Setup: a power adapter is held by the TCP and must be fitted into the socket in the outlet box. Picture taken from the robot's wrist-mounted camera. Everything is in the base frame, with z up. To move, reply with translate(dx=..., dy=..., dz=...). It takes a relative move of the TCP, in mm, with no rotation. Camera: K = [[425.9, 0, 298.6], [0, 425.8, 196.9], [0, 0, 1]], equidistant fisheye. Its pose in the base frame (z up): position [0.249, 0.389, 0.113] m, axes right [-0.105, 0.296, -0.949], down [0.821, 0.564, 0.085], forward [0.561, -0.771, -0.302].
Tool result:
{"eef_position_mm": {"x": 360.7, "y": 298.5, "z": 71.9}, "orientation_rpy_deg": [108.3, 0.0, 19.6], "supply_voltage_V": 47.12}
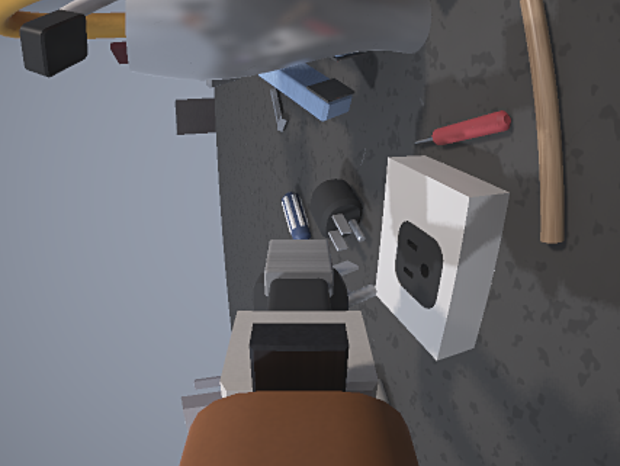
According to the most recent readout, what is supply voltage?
47.12 V
